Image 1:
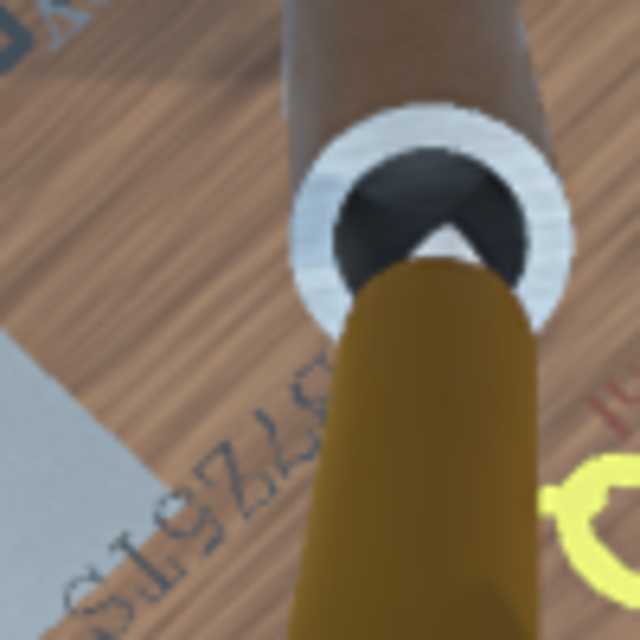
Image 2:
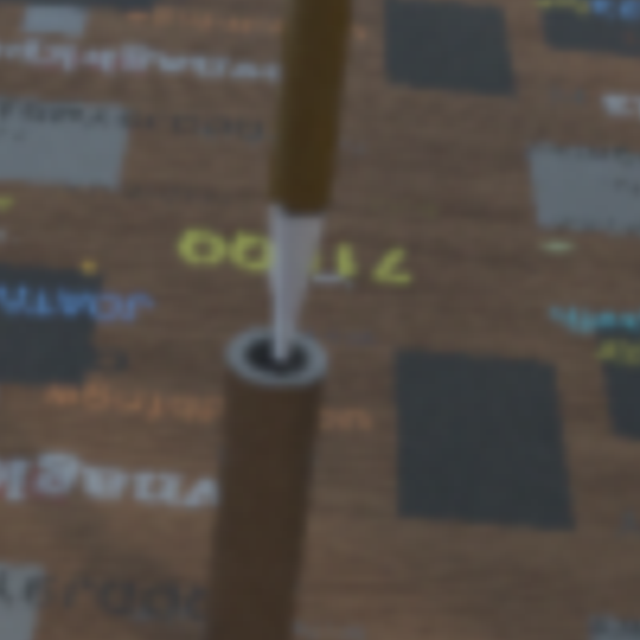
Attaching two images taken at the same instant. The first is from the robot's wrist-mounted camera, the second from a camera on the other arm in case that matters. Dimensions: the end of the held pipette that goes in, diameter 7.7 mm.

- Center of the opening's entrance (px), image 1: [431, 242]
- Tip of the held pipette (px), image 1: [447, 242]
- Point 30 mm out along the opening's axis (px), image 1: [456, 430]
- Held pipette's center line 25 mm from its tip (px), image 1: [438, 355]
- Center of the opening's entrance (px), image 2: [277, 356]
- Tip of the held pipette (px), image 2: [281, 357]
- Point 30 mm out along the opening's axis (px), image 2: [295, 170]
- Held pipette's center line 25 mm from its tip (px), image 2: [299, 195]
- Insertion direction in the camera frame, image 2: [-0.02, 0.81, 0.59]
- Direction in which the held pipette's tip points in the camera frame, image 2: [-0.04, 0.86, 0.52]
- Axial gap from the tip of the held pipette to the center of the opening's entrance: 0 mm
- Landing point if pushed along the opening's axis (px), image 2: [281, 358]
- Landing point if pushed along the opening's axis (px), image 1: [446, 241]
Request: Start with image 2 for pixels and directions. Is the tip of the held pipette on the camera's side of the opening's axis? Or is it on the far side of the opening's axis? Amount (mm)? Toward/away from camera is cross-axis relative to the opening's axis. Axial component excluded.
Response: 0 mm
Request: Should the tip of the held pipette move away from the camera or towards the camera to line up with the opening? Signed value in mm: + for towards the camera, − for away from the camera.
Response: 0
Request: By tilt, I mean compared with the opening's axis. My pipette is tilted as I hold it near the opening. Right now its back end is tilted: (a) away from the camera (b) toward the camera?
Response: a
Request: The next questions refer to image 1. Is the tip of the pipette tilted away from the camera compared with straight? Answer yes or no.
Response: yes
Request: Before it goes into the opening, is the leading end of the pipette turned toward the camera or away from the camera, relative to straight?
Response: away
